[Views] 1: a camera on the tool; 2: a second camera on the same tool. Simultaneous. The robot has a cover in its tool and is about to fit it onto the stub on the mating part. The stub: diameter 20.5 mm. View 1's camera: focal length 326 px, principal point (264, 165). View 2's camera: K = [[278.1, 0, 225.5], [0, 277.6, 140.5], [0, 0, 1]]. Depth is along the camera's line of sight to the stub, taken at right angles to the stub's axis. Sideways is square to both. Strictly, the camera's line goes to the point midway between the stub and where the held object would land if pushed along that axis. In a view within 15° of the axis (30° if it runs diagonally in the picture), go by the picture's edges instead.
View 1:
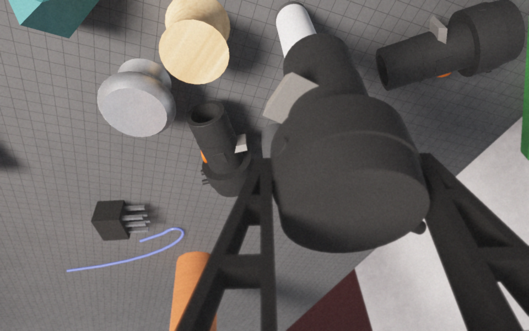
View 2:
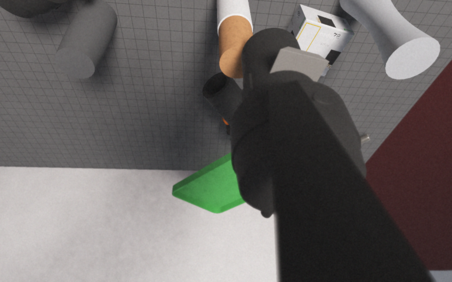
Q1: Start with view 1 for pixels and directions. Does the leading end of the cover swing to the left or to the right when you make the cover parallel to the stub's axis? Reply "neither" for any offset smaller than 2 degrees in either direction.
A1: Left
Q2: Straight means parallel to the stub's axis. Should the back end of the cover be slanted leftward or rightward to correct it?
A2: It should be slanted rightward.
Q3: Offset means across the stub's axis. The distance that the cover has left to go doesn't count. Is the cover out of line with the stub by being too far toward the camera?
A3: Yes
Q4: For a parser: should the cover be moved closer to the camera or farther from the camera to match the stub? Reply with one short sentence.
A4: It should be moved farther from the camera.
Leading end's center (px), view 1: (316, 66)
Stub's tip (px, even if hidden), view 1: (316, 93)
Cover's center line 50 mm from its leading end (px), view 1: (335, 144)
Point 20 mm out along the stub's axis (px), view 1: (325, 120)
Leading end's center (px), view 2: (270, 55)
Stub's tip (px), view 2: (238, 63)
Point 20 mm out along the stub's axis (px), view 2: (240, 87)
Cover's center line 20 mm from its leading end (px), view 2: (275, 78)
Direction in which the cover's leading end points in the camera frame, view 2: [-0.01, -0.73, 0.68]
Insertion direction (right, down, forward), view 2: [-0.03, -0.77, 0.63]
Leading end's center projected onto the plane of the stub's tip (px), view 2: (269, 52)
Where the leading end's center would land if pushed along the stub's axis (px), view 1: (315, 62)
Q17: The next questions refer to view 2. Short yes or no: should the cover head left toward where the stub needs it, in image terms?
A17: Yes
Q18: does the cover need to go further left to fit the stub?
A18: yes
